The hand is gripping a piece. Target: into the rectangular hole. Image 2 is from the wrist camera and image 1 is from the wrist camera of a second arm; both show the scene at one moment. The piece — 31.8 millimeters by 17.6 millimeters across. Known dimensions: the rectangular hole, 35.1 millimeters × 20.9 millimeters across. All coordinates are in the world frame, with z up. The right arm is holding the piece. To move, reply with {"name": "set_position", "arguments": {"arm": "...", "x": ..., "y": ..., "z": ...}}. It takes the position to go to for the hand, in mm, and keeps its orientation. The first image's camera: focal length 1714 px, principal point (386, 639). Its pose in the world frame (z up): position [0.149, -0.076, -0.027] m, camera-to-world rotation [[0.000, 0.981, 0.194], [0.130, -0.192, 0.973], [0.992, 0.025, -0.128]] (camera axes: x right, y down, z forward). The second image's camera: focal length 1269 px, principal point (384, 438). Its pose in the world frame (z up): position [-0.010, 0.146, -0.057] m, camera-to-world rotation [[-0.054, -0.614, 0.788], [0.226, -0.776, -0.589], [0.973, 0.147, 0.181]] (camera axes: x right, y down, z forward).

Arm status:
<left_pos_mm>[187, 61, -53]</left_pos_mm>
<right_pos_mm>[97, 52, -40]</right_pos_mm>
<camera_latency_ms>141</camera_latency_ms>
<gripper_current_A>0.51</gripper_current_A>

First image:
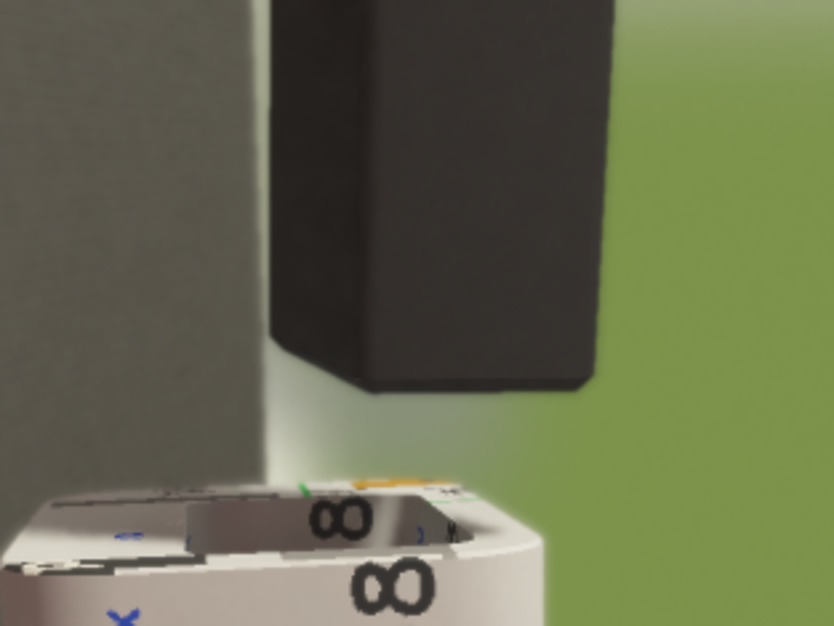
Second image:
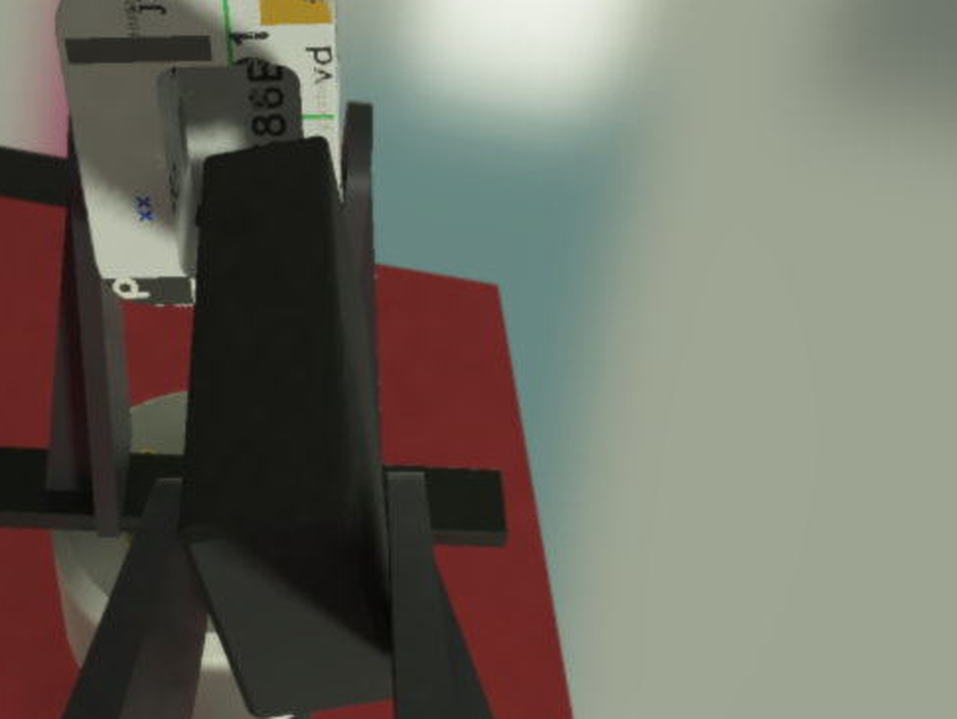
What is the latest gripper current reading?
0.51 A
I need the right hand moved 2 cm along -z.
{"name": "set_position", "arguments": {"arm": "right", "x": 97, "y": 52, "z": -60}}
